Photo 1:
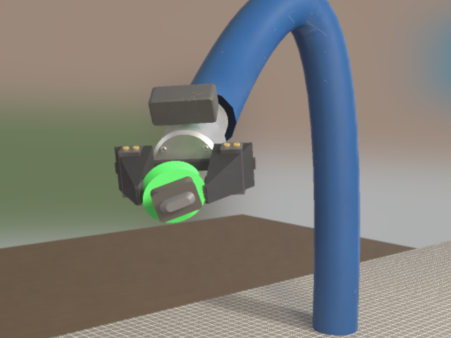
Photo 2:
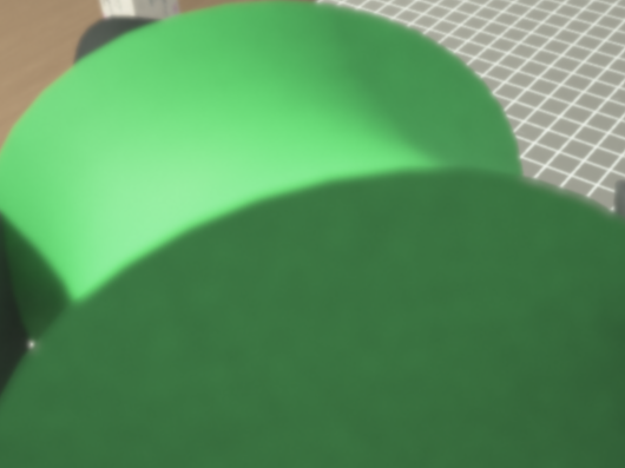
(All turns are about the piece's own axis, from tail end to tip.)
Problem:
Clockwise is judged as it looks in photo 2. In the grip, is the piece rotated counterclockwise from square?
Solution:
No
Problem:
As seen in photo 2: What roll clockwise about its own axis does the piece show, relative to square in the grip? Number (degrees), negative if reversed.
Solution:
16
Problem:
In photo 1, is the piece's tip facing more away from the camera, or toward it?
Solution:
Toward
